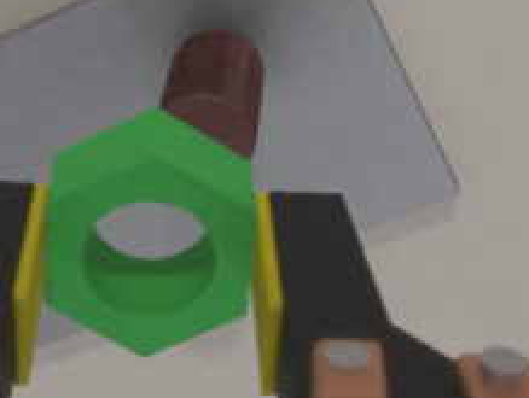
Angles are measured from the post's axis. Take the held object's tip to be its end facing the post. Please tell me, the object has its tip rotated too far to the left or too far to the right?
Too far to the left.
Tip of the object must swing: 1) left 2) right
2
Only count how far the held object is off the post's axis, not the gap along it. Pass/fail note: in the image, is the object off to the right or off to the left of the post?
Off to the left
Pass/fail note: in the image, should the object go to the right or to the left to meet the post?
To the right
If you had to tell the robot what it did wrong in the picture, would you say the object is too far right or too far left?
I'd say it's too far left.
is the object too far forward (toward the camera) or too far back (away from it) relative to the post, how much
too far forward, 0.9 mm
